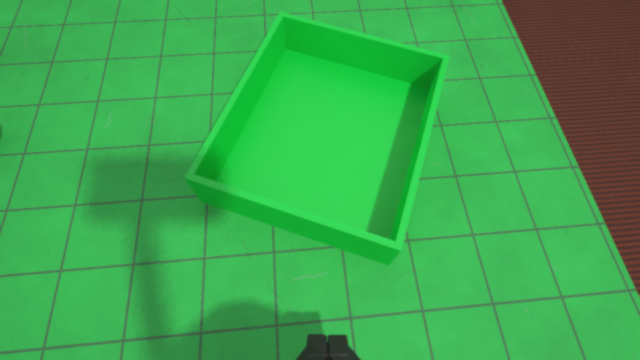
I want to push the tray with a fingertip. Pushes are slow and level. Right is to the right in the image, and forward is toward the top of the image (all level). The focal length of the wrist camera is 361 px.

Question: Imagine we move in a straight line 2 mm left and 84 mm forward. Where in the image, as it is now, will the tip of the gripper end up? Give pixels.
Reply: (321, 186)

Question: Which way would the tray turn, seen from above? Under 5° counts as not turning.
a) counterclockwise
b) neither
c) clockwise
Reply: b
